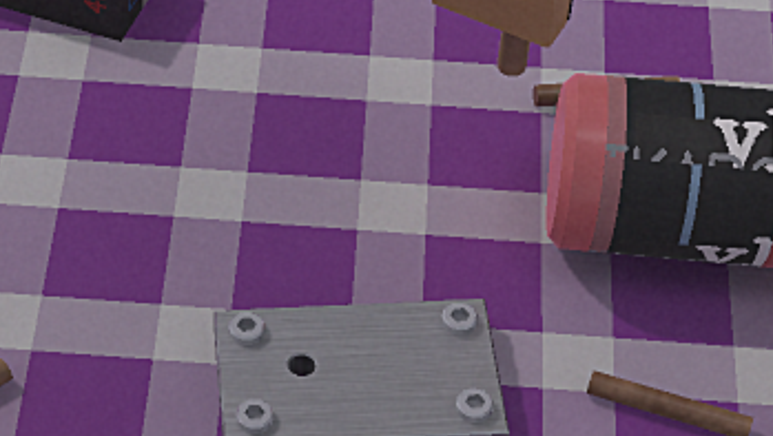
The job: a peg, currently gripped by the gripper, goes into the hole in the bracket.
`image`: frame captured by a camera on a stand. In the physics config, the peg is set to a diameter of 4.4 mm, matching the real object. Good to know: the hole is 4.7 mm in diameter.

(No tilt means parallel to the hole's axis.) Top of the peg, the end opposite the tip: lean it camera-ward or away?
Away
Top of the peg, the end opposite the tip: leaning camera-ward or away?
Camera-ward
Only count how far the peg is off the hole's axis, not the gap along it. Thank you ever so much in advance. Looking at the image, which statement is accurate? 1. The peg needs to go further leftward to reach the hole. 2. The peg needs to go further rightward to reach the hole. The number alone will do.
1
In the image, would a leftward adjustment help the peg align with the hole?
Yes
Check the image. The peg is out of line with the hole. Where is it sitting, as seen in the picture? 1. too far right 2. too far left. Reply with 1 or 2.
1
